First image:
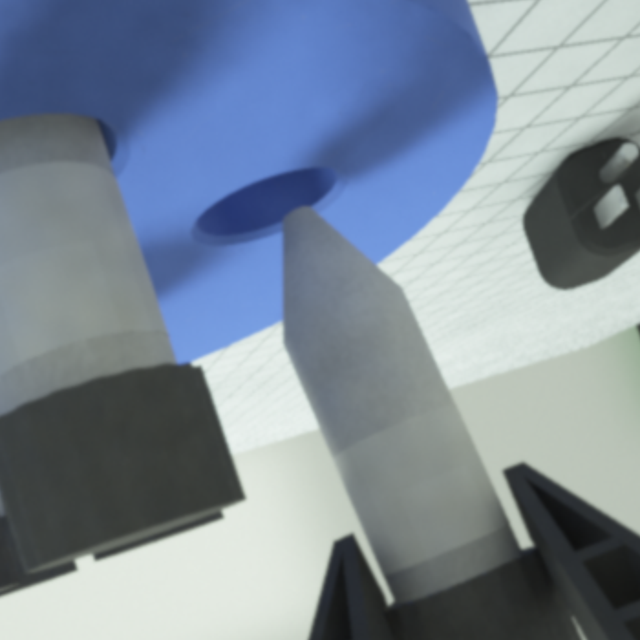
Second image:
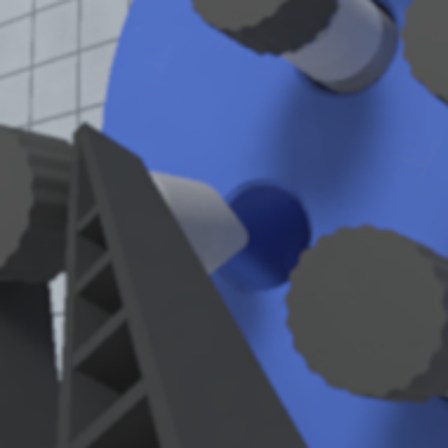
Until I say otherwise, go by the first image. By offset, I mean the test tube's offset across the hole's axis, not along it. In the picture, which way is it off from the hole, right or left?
right
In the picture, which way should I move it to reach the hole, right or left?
left
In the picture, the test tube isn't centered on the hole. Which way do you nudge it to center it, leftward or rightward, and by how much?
Leftward, 3 mm
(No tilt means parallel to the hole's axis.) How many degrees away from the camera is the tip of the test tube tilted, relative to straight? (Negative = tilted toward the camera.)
4°
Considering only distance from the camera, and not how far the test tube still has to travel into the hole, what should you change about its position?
Move it closer to the camera
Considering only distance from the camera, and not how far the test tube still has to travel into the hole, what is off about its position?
It is too far from the camera
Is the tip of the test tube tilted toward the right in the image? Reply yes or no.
no
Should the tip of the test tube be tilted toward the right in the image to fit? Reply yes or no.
yes
